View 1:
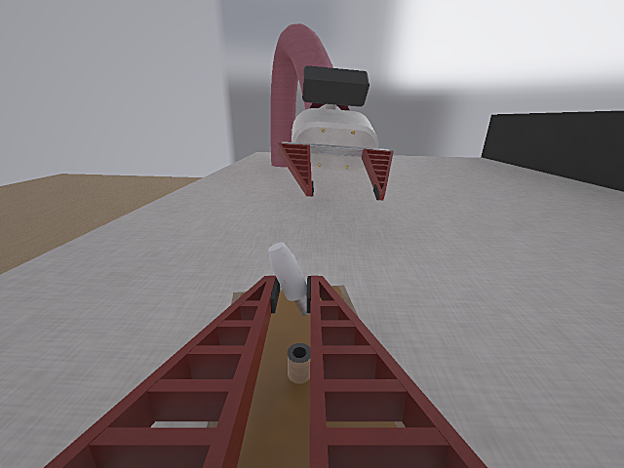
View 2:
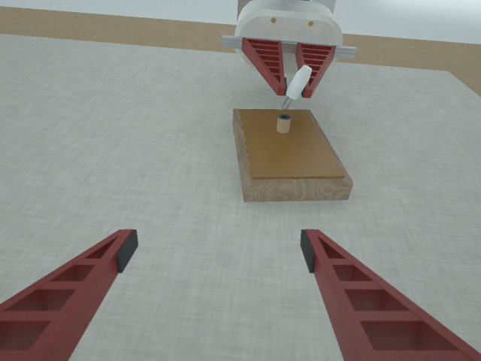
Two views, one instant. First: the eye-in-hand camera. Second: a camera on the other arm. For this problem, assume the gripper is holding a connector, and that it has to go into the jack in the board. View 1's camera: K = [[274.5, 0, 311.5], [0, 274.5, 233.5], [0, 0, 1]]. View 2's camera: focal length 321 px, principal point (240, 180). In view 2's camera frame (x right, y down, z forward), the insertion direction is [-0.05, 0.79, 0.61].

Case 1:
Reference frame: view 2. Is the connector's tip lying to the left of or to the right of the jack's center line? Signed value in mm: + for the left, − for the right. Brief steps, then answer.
Bottom at (283, 108), jack at (284, 116)
Gap along the axis ≈ 12.1 mm
Pushed straight in, it lands at (281, 122)
Its miss has a component of 1.8 px to the left
Scale that way ≈ 1.27 px/mm
Offset = 1.8 / 1.27 = 1.4 mm
Final answer: 1.4
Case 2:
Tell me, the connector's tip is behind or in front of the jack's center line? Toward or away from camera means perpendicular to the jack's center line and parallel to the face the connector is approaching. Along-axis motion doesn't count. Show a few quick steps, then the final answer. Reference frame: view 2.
View 2: bottom at (283, 108), jack at (284, 116)
View 1: bottom at (306, 312), jack at (299, 352)
Let g be the gap along the axis, d the offset away from view 2's camera, and s the offset to the right in view 2
s ≈ -1.4 mm
In view 2 it looks 6.3 mm out along the axis: 0.9 g + 0.43 d = 6.3
In view 1 it looks 15.8 mm out along the axis: 0.69 g - 0.71 d + 0.11 s = 15.8
Solving: g = 12.1 mm, d = -10.7 mm
Final answer: In front
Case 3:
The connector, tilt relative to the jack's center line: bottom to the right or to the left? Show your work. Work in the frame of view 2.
Bottom at (283, 108)
30 mm back along its center line: (305, 72)
If it were straight, that would be at (289, 68)
The difference has a component of 15.8 px to the right
At about 1.44 px/mm, that's 15.8 / 1.44 = 11.0 mm
Its upper end leans asin(11.0 / 30) = 22° that way, so its bottom points to the left
Final answer: Left
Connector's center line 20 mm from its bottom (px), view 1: (289, 275)
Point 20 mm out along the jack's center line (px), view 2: (288, 93)
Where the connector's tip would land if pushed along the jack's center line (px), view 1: (306, 334)
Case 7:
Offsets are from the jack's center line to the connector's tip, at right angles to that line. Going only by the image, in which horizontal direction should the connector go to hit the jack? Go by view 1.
Leftward
